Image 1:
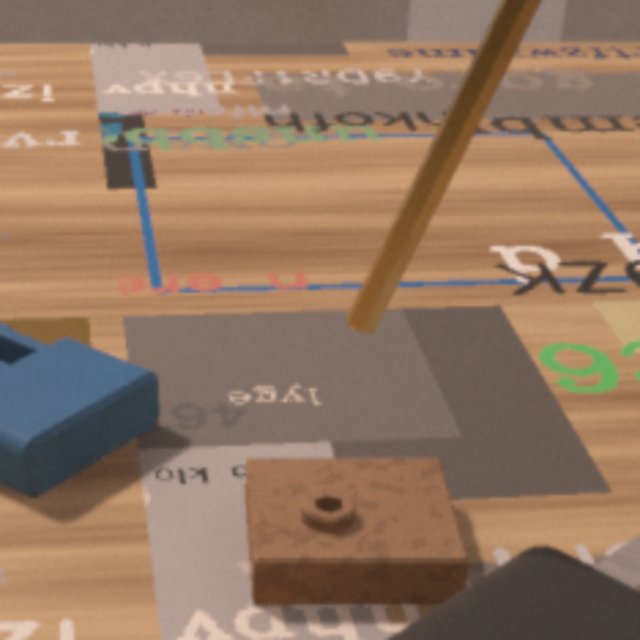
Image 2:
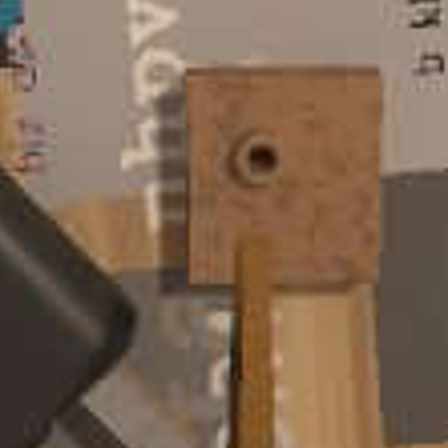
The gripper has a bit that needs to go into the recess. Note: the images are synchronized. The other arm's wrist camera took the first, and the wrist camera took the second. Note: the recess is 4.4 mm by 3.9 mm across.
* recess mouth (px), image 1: [329, 504]
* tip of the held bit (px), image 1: [359, 326]
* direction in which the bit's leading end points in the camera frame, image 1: [-0.38, 0.73, 0.57]
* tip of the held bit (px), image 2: [253, 244]
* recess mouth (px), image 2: [261, 159]
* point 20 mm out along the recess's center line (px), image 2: [266, 205]
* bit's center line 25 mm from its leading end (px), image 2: [250, 422]
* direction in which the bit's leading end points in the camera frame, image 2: [0.01, -0.46, 0.89]
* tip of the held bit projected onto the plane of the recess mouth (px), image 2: [249, 174]
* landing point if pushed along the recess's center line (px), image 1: [344, 510]

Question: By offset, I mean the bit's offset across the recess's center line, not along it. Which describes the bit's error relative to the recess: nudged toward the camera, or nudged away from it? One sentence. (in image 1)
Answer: It's nudged toward the camera.

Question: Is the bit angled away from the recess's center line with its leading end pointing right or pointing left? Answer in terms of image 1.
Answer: left

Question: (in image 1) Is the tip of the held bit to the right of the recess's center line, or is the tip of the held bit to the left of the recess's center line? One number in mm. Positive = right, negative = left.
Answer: 2.2

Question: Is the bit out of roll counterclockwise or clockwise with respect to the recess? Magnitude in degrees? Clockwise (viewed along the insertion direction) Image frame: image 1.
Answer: Hard to tell from this view: probably between 11.0° clockwise and 19.0° counterclockwise. A closer look or another angle would help.
